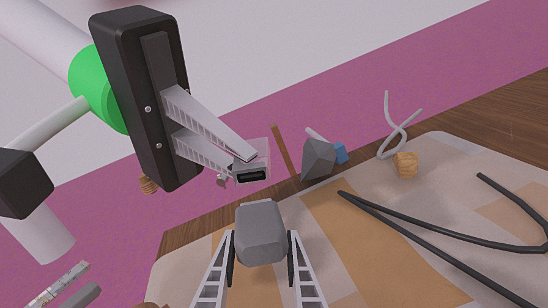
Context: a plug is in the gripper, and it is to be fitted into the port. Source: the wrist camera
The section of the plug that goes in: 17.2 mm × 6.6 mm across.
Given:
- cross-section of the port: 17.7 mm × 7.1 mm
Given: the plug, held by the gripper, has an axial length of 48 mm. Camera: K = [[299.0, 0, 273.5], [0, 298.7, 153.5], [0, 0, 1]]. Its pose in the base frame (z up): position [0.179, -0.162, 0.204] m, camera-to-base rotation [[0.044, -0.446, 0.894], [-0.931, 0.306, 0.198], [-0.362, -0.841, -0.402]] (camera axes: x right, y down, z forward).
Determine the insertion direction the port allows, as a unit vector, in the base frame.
[0.99, 0.03, 0.10]

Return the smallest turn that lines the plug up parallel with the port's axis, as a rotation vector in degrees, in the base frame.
[2, -15, -12]

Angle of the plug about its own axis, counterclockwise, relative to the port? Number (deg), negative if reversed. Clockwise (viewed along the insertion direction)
-2
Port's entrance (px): (251, 176)

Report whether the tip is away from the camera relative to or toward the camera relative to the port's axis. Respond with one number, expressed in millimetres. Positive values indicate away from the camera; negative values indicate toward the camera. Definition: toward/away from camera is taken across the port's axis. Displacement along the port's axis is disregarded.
-1.9
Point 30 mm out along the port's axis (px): (248, 209)
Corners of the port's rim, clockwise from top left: (235, 174), (264, 170), (266, 179), (238, 183)
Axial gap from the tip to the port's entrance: 28.9 mm
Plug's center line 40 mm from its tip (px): (261, 244)
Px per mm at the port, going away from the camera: 1.3
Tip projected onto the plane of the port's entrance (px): (258, 174)

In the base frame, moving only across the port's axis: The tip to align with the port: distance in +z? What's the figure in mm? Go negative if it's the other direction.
0.1

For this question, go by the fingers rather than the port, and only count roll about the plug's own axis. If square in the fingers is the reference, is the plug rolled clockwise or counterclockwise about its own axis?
Counterclockwise
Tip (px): (256, 206)

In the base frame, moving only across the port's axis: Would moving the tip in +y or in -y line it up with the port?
+y
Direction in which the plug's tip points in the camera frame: [-0.11, -0.22, 0.97]

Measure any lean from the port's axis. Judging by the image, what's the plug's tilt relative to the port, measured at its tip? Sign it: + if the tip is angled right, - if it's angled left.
-4°

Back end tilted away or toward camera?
toward

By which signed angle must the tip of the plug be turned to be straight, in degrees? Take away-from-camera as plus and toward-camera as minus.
-19°
